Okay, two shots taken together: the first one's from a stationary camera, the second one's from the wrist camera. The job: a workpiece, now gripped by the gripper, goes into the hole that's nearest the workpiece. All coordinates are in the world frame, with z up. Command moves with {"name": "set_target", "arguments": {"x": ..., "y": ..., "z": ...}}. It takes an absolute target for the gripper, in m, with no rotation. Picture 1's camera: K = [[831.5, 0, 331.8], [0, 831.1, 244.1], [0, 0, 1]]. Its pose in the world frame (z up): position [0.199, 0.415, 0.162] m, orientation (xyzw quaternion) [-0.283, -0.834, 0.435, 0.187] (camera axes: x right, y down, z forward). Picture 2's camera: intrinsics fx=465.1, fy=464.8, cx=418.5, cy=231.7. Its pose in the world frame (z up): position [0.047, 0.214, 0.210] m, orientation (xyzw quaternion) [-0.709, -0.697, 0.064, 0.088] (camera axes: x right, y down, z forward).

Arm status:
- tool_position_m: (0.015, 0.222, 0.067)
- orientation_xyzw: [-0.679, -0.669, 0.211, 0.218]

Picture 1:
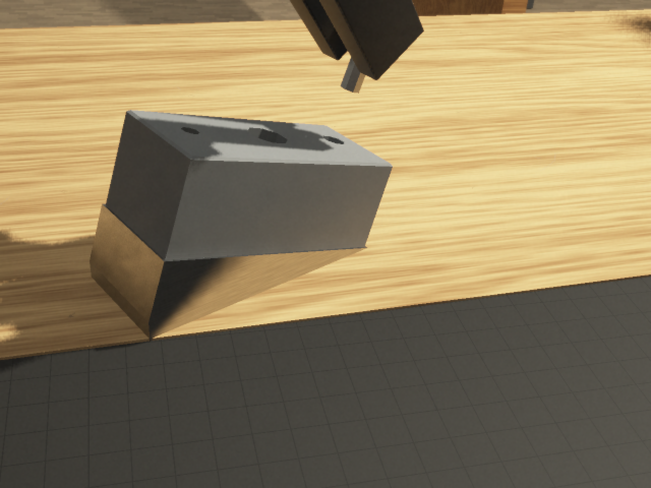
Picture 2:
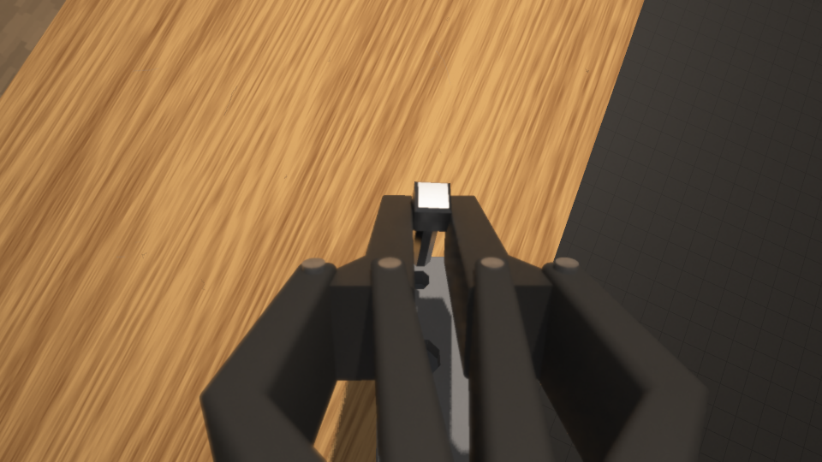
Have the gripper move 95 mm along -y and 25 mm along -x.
{"name": "set_target", "arguments": {"x": -0.010, "y": 0.127, "z": 0.067}}
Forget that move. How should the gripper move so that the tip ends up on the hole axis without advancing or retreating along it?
{"name": "set_target", "arguments": {"x": 0.015, "y": 0.222, "z": 0.067}}
